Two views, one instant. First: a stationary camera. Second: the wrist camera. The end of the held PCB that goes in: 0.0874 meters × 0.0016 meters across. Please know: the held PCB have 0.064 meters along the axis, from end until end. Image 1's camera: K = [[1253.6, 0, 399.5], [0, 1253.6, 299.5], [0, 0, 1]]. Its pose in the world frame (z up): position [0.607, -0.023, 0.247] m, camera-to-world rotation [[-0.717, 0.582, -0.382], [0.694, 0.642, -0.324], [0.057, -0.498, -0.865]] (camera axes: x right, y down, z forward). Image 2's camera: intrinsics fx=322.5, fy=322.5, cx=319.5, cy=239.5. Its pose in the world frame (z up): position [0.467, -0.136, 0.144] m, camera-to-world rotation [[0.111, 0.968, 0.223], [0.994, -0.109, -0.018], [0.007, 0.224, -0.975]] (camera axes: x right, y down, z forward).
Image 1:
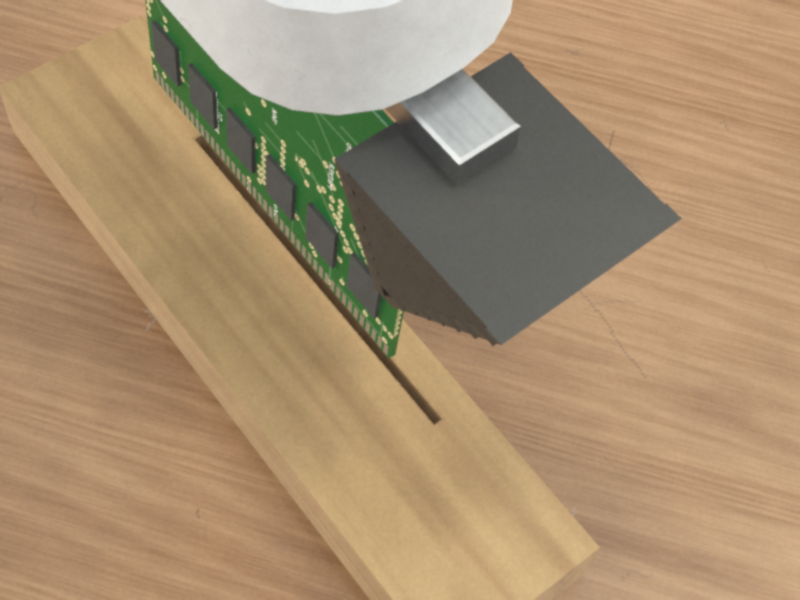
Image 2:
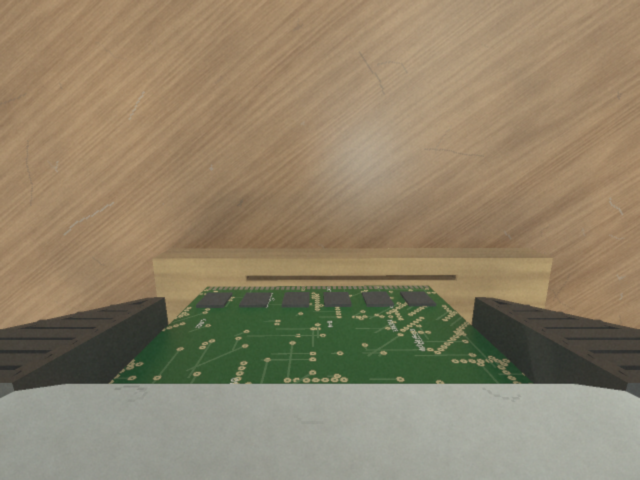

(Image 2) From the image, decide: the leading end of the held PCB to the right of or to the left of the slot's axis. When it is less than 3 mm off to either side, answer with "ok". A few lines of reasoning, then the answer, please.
Leading end at (318, 287), slot at (351, 278)
Gap along the axis ≈ 7.7 mm
Pushed straight in, it lands at (318, 281)
Its miss has a component of 33.4 px to the left
Scale that way ≈ 2.39 px/mm
Offset = 33.4 / 2.39 = 14.0 mm
Answer: Left
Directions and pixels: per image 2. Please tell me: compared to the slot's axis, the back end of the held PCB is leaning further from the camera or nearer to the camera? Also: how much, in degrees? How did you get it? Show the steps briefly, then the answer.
If it were straight, the held PCB would be seen about 21° from end-on
It's seen about 19° from end-on
Its back end leans 21 - 19 = 2° nearer to the camera, so its leading end points further from the camera
Answer: 2 deg nearer
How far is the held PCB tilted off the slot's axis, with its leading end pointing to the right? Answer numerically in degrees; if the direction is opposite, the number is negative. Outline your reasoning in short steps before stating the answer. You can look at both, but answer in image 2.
Leading end at (318, 287)
50 mm back along its center line: (320, 355)
If it were straight, that would be at (318, 363)
The difference has a component of 3.1 px to the right
At about 4.09 px/mm, that's 3.1 / 4.09 = 0.8 mm
Its back end leans asin(0.8 / 50) = 1° that way, so its leading end points to the left
Answer: -1
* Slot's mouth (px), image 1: (311, 269)
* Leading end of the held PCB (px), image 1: (267, 208)
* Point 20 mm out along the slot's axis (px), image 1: (310, 218)
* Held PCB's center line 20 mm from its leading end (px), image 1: (268, 151)
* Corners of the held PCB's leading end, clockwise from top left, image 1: (158, 84), (164, 81), (389, 347), (382, 351)
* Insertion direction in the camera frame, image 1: [-0.06, 0.50, 0.87]
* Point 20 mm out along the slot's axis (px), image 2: (357, 296)
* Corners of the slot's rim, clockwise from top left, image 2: (250, 275), (452, 275), (452, 280), (250, 280)
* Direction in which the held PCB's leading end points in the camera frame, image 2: [-0.02, -0.18, 0.98]
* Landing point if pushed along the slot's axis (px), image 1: (268, 228)
